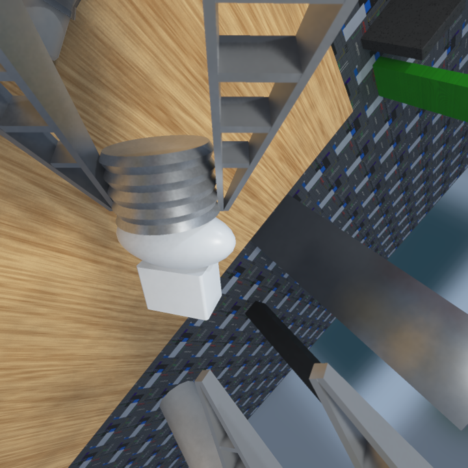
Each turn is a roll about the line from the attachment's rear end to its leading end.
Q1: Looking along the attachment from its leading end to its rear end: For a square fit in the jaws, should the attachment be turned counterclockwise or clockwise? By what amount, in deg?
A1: 19.1° clockwise

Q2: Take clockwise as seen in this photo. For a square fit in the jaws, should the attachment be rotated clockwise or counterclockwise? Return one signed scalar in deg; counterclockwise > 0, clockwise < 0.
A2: +19.1

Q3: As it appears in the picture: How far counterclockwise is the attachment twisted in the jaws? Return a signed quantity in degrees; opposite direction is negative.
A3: -19.1
